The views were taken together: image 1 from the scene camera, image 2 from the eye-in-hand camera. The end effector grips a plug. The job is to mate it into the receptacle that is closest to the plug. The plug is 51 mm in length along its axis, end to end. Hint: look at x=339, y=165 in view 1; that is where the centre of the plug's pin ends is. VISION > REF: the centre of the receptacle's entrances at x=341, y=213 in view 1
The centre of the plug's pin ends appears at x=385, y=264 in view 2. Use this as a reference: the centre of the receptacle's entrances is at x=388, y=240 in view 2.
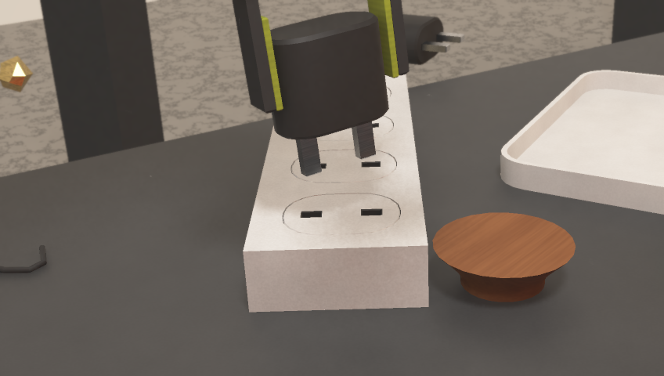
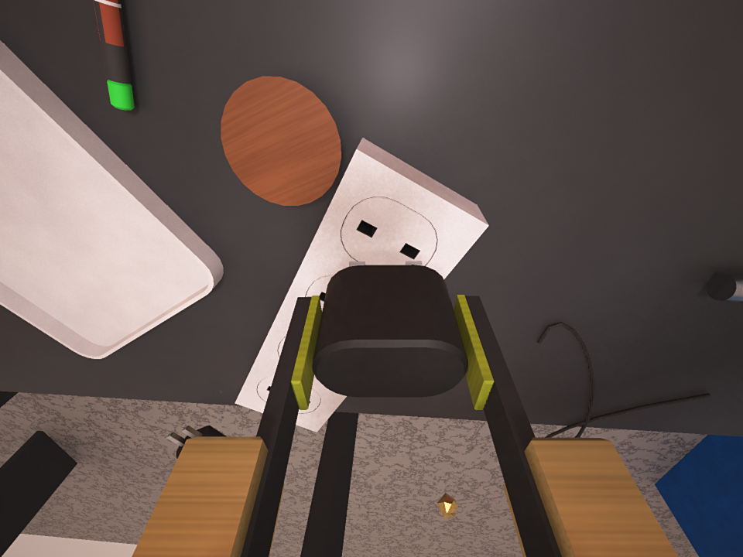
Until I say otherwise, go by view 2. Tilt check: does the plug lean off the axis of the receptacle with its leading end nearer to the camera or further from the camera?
Nearer

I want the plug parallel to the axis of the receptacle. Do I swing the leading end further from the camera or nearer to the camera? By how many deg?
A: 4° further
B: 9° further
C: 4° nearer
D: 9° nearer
A

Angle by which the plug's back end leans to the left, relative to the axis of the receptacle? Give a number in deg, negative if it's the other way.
-4

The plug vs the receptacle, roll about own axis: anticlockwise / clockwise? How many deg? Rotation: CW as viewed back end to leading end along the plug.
Anticlockwise, 29°

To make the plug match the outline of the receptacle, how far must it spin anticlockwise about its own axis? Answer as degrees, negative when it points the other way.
-29

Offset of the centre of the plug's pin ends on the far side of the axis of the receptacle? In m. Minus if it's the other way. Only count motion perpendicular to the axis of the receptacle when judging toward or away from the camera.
0.0015

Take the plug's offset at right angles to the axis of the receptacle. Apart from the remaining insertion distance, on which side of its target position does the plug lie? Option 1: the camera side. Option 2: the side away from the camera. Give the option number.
2

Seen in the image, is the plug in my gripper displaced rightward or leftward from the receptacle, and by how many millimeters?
Leftward, 0.8 mm

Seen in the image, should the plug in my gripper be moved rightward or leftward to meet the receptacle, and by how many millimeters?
Rightward, 0.8 mm
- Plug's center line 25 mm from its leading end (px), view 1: x=329, y=98
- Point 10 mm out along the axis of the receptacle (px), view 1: x=340, y=188
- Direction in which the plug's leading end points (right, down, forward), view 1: [0.14, 0.92, 0.37]
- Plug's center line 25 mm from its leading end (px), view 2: x=387, y=307
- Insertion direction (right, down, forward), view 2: [0.07, -0.56, 0.83]
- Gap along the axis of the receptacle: 0.0183 m
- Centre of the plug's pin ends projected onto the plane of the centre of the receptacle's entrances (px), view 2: x=386, y=243
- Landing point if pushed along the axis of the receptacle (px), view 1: x=341, y=211

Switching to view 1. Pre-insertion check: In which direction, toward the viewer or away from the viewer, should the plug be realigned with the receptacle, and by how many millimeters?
Toward the viewer, 1.7 mm

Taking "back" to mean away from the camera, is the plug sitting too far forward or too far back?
too far back
